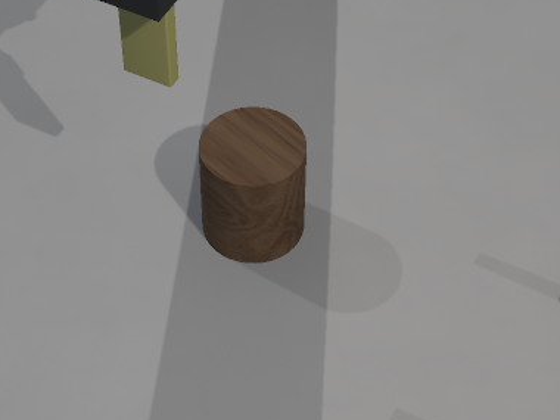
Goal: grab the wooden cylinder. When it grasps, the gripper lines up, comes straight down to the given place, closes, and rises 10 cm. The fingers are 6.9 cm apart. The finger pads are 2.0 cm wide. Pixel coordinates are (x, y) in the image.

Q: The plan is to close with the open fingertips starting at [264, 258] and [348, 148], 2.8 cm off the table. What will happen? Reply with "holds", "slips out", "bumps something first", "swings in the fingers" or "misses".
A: slips out
